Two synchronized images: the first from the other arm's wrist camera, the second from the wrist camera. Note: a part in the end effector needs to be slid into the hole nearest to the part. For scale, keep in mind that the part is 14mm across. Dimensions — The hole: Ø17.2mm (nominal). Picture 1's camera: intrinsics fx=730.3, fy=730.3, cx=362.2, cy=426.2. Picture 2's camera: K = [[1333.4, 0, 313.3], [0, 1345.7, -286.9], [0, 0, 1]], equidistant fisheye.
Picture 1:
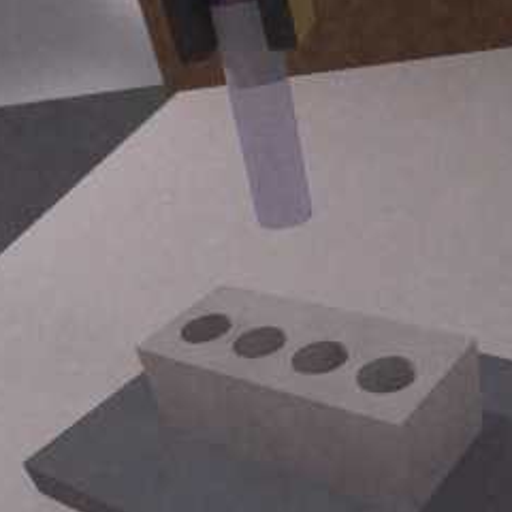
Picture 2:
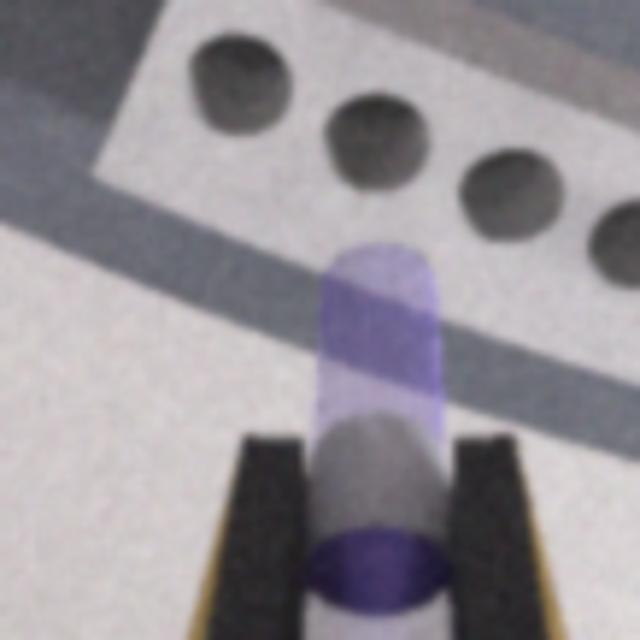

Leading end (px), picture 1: [285, 220]
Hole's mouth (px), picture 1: [319, 357]
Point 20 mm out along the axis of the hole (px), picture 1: [305, 297]
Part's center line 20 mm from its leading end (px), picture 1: [269, 138]
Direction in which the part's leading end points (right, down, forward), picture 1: [0.14, 0.83, 0.55]
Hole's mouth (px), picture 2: [376, 143]
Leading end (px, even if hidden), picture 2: [379, 282]
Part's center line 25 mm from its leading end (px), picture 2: [378, 414]
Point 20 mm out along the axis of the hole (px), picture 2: [376, 202]
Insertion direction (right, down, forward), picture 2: [0.05, -0.11, 0.99]
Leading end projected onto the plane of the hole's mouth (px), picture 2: [379, 143]
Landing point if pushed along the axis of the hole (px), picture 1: [318, 357]
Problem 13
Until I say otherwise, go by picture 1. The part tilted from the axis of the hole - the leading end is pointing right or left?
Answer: Left
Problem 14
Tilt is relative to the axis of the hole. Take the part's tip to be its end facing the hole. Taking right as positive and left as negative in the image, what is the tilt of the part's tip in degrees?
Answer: -2°
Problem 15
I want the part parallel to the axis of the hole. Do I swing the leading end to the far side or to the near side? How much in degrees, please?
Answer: 6 degrees to the far side
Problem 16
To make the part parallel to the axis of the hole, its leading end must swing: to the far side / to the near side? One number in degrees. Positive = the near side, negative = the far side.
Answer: -6
